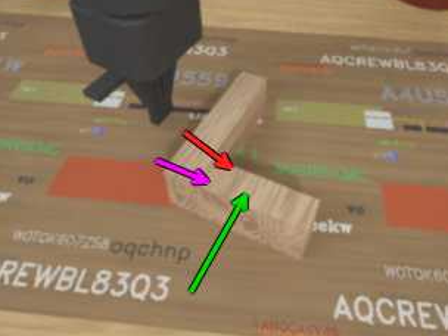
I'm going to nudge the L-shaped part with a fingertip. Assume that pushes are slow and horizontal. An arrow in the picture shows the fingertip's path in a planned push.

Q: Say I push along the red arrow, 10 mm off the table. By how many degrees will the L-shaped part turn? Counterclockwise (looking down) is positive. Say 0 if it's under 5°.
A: 0
